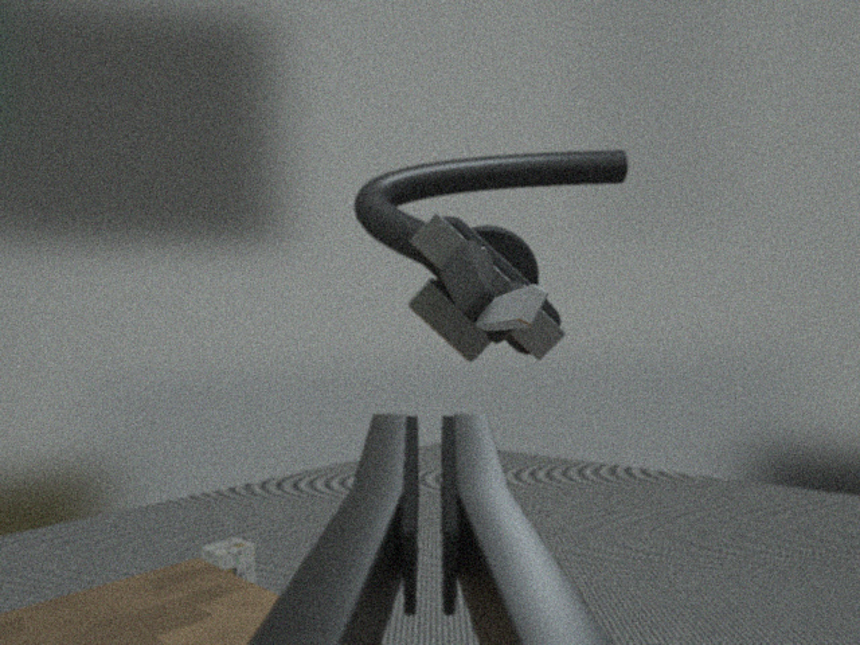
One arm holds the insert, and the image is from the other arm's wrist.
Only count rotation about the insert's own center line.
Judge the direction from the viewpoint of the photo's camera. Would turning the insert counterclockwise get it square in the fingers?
No

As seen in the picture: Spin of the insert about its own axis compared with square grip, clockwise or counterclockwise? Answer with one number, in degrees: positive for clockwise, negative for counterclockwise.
-15

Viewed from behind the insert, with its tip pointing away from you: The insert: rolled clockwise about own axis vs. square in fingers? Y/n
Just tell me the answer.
Yes
